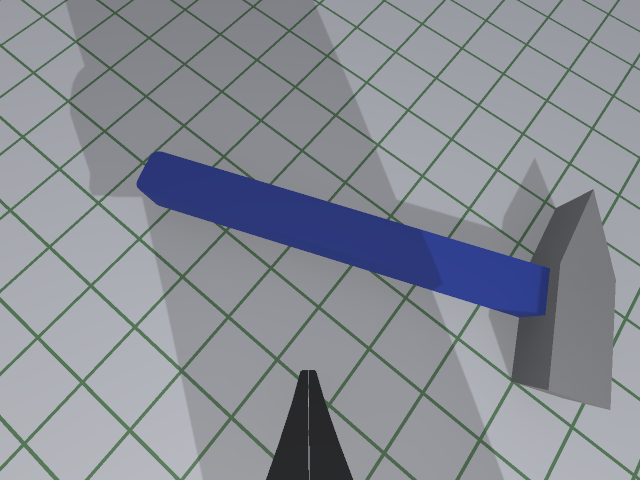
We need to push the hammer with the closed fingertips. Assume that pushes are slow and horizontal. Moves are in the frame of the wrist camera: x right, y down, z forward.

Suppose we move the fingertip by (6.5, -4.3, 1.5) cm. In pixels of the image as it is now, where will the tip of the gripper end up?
(466, 257)

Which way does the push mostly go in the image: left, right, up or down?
right

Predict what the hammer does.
It slides, and turns clockwise by about 25° (seen from above).

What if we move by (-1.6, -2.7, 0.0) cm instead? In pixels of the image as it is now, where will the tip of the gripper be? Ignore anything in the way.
(264, 303)

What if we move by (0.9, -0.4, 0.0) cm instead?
(333, 366)
